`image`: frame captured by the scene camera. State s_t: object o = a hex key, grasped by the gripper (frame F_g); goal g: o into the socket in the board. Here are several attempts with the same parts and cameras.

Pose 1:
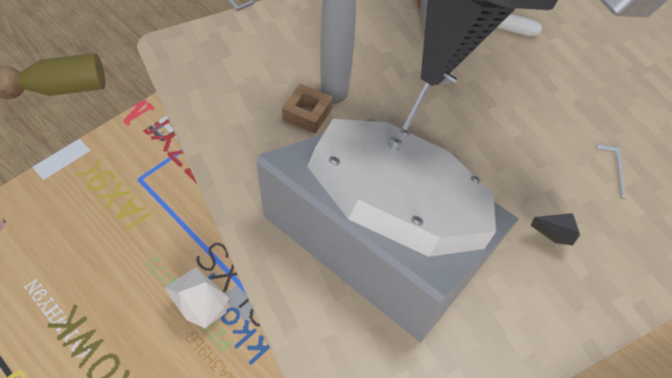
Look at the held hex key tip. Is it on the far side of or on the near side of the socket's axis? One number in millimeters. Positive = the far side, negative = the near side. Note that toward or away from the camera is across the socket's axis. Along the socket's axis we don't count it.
-0.4
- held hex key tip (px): (404,129)
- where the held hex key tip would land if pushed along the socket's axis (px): (398,141)

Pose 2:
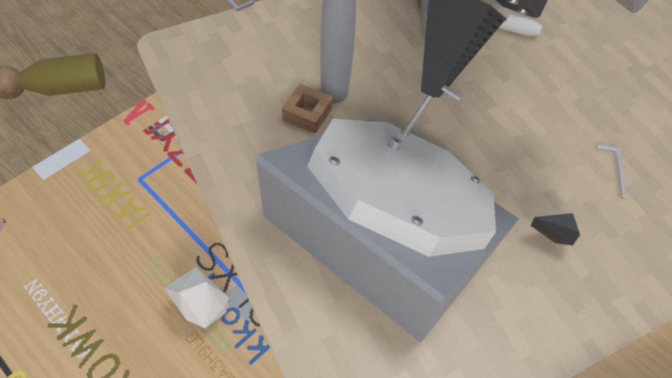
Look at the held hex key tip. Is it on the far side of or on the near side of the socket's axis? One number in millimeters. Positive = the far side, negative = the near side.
-1.1
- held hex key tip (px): (405,132)
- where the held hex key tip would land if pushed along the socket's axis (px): (400,142)

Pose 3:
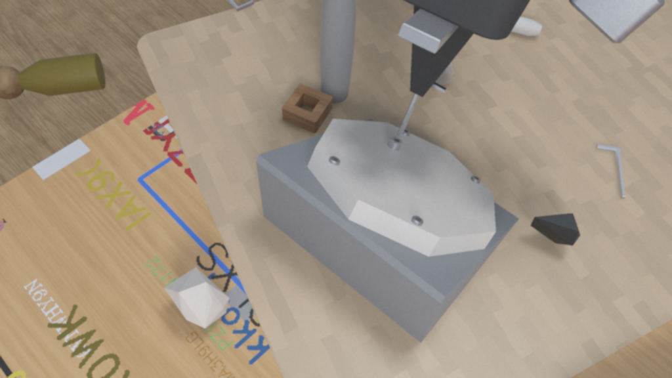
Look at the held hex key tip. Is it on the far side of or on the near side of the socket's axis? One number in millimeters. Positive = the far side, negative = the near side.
1.6
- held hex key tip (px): (399,135)
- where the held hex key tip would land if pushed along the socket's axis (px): (397,138)

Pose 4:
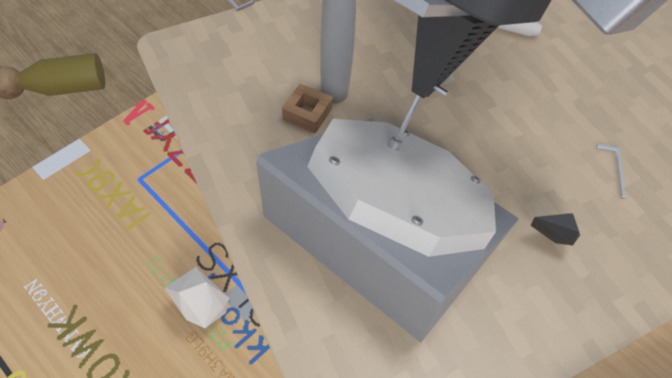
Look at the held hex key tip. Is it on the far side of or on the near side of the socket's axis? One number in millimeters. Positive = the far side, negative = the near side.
0.0
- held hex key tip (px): (397,139)
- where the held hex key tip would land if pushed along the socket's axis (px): (396,139)

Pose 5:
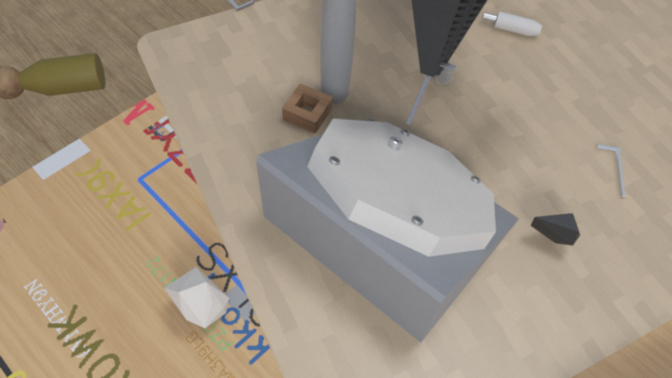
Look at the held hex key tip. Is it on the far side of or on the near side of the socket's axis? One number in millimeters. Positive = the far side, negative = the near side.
7.8
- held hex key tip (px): (408,123)
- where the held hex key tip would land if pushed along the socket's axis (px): (401,136)

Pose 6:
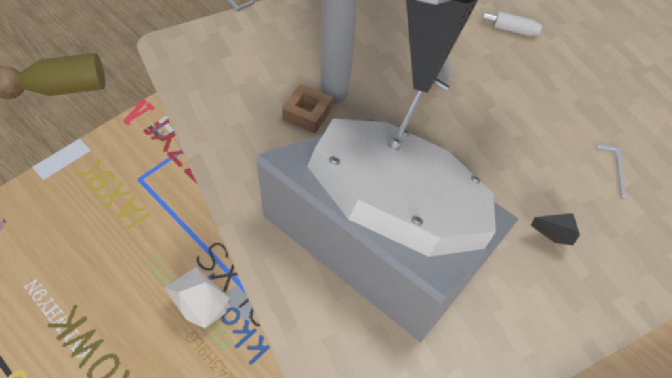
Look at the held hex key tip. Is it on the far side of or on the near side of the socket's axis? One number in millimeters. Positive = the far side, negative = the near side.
2.5
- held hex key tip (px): (398,135)
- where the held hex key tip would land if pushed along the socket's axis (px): (397,138)

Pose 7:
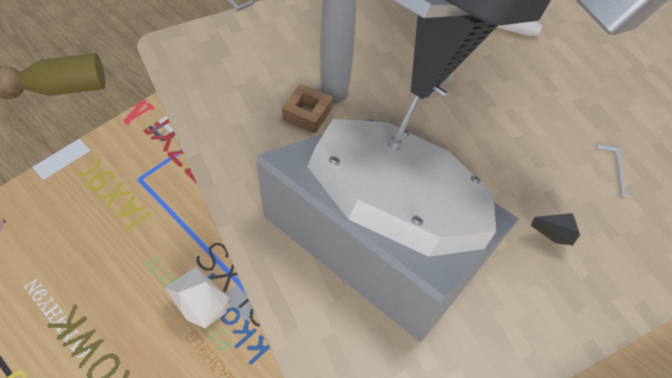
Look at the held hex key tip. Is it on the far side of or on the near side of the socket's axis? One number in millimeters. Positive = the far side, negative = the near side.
-4.5
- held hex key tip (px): (395,140)
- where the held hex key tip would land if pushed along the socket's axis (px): (395,142)

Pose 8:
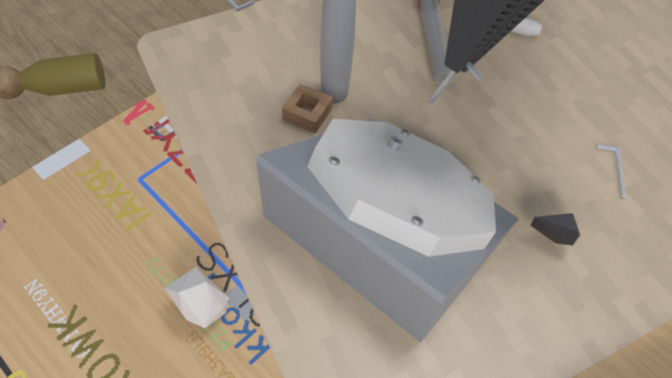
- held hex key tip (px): (430,101)
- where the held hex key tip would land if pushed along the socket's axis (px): (408,144)
